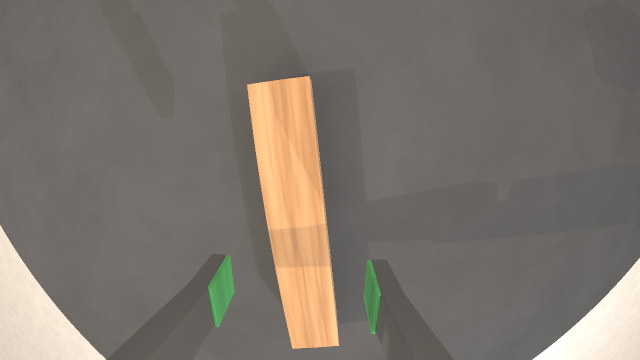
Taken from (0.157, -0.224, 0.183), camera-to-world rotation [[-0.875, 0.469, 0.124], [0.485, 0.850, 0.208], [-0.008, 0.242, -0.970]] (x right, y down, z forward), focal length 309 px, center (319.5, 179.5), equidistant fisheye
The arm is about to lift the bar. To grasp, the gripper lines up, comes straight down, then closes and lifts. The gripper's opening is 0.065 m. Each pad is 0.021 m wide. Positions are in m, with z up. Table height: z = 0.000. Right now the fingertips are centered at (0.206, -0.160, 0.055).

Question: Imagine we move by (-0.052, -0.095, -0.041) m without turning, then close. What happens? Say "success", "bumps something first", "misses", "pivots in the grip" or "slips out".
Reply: misses

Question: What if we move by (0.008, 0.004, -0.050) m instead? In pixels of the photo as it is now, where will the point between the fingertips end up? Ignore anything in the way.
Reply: (295, 246)

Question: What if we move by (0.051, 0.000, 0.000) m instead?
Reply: (216, 312)
